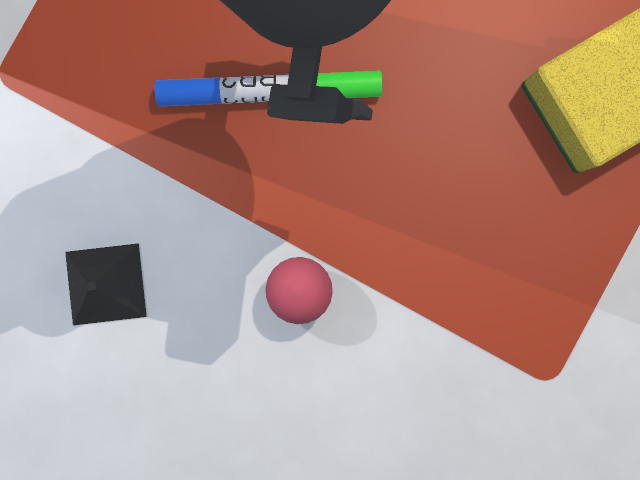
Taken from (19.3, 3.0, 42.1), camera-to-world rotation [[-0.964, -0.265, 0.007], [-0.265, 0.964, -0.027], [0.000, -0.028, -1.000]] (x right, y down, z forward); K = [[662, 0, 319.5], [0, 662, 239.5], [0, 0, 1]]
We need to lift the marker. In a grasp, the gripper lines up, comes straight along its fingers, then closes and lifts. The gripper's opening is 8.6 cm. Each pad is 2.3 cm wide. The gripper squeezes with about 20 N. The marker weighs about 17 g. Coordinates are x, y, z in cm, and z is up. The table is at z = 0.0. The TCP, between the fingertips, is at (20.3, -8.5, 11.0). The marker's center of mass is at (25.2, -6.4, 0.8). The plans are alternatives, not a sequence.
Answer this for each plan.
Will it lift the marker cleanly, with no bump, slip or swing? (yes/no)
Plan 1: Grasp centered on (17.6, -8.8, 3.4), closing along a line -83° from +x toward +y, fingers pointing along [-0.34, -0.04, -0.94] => no
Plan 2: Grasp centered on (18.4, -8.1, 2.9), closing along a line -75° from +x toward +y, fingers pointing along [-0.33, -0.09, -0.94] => no
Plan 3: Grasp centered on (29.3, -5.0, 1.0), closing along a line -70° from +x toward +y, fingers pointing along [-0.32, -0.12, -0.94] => yes
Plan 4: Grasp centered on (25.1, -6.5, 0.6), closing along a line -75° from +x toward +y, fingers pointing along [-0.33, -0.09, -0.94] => yes
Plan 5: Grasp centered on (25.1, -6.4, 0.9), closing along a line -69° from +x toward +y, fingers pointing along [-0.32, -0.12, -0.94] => yes
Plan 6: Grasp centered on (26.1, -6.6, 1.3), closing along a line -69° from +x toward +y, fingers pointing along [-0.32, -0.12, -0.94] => yes
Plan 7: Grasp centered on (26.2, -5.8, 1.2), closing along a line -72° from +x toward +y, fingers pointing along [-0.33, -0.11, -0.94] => yes
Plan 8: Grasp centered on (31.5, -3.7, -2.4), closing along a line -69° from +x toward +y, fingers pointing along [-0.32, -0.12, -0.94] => no
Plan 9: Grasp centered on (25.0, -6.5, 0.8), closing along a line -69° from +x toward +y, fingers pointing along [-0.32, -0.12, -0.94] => yes
